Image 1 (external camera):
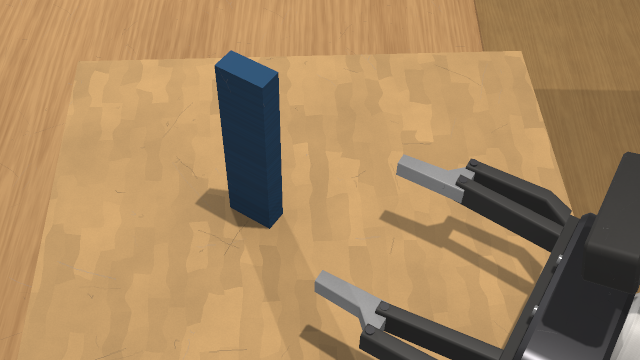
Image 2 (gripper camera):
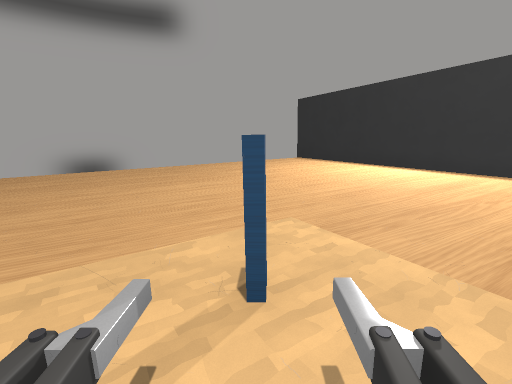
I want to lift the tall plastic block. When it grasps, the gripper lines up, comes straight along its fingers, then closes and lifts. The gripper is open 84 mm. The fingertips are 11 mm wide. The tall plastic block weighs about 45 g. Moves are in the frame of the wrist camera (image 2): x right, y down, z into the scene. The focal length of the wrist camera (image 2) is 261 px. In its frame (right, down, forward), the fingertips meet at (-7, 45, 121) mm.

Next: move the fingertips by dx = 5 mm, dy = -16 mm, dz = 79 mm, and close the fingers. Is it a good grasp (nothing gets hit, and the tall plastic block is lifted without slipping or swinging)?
Yes
